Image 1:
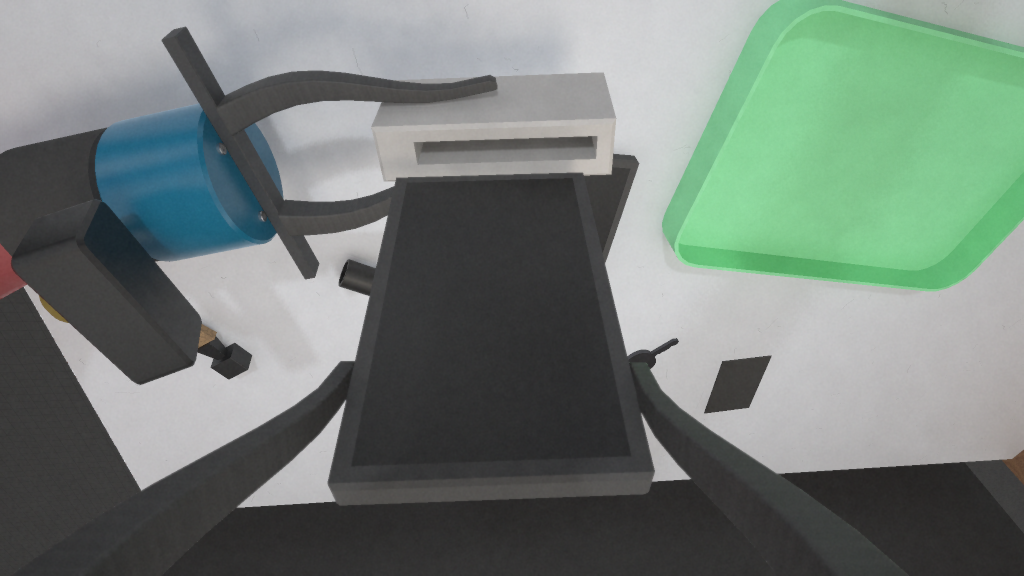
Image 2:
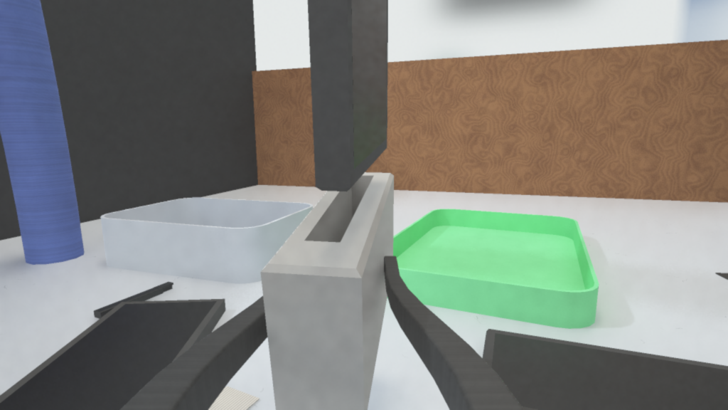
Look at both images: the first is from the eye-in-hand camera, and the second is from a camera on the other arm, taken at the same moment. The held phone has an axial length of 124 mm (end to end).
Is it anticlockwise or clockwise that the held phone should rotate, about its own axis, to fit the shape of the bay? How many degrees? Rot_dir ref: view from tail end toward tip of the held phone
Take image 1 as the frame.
2° anticlockwise
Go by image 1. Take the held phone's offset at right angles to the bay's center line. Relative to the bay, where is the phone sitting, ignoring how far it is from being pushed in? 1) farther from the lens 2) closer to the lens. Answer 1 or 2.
1
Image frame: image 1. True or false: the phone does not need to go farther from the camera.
True
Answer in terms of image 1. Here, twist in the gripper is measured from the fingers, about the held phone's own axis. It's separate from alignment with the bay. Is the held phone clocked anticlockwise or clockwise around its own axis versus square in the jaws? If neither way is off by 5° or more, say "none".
none
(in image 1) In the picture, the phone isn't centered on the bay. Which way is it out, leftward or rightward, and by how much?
Leftward, 5.1 mm
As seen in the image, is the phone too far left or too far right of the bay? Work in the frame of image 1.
Too far left
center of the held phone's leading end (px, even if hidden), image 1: [490, 183]
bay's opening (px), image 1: [505, 150]
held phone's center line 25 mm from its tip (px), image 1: [490, 222]
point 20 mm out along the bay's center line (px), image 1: [504, 177]
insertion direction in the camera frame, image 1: [0.01, -0.68, 0.73]
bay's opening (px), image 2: [347, 200]
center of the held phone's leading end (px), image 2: [360, 165]
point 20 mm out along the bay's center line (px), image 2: [345, 143]
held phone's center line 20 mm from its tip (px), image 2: [359, 102]
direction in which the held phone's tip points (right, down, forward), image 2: [0.01, 0.96, 0.28]
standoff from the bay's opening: 0.0139 m
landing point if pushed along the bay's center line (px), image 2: [361, 206]
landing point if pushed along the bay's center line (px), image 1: [491, 164]
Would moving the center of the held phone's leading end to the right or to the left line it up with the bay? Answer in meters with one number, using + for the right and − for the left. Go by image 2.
-0.0047
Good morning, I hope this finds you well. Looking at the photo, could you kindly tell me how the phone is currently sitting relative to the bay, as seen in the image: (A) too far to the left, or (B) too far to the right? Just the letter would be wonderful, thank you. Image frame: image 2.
B
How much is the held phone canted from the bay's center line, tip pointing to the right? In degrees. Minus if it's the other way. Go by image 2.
-1
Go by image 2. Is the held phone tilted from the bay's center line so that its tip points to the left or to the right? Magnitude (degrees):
1° left
